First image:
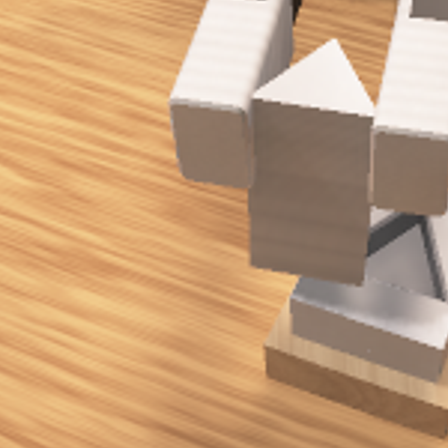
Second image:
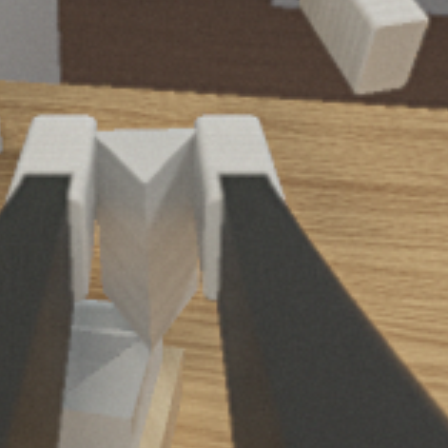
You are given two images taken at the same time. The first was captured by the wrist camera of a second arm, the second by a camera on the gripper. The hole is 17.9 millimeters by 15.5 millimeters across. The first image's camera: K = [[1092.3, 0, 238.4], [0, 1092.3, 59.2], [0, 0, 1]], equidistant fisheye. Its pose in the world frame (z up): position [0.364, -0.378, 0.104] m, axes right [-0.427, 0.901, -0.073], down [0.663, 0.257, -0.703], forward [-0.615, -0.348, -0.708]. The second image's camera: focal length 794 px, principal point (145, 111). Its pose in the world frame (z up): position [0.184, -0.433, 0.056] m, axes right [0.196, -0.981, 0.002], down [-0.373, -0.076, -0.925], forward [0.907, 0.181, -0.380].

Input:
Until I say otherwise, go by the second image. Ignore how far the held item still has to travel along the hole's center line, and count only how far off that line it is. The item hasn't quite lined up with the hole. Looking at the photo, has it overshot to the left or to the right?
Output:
It has overshot to the right.
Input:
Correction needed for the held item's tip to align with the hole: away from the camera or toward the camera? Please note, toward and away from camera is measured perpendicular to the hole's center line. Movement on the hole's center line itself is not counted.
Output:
toward
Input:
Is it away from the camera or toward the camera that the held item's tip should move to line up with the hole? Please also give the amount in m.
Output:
toward, 0.0044 m
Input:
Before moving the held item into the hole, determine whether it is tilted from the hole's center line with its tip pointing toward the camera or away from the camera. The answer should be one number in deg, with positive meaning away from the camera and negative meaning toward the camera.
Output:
+7
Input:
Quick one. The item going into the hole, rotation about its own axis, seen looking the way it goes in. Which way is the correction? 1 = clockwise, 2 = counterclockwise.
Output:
1
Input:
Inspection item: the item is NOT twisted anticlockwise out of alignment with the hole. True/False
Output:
False
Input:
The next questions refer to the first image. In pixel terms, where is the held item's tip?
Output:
(312, 252)
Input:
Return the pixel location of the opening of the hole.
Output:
(397, 251)
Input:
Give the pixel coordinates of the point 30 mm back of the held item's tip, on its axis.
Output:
(320, 85)
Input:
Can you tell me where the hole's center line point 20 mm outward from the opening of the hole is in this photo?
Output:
(403, 162)
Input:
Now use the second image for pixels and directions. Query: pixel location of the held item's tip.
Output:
(150, 309)
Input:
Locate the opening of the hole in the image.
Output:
(78, 348)
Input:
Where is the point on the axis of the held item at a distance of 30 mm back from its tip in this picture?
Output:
(144, 149)
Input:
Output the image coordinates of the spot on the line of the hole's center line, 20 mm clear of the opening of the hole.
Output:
(73, 237)
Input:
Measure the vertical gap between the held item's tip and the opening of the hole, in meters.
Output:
0.0038 m
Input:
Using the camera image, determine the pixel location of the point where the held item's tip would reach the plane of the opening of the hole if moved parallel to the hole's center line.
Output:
(150, 328)
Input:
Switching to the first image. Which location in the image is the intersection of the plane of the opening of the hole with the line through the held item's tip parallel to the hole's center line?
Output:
(312, 268)
